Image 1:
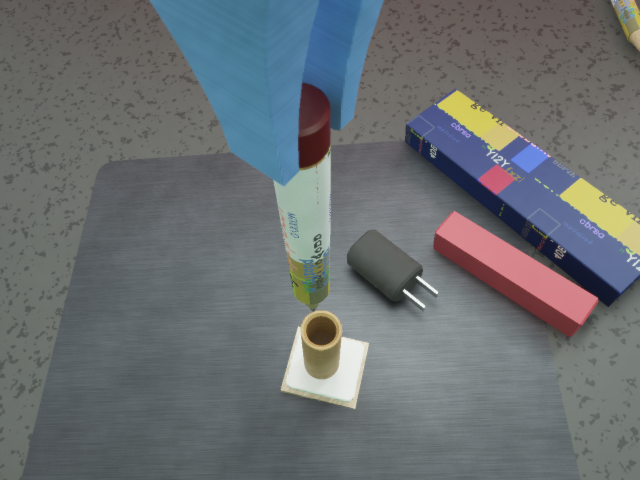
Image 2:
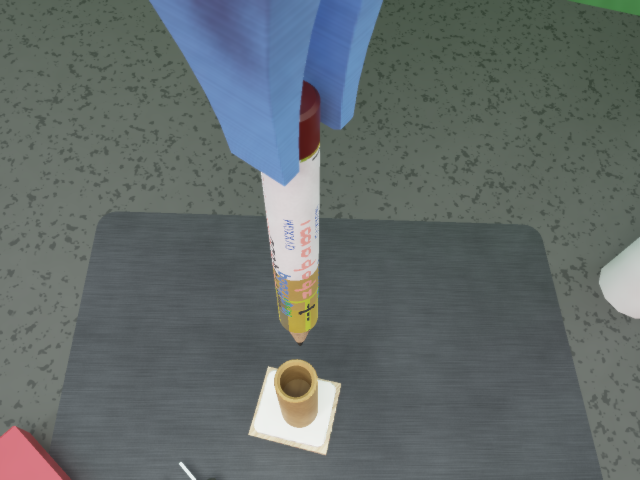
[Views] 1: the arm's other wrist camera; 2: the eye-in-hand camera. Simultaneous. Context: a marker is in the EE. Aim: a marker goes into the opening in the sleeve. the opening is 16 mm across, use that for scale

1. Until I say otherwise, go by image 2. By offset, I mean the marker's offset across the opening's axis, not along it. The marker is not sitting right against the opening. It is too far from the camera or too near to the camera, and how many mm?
Too far from the camera, by 4 mm.
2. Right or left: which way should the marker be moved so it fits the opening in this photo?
left
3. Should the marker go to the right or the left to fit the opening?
It should go to the left.
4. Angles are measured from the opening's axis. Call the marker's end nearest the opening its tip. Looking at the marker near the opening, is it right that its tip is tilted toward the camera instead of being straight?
Yes
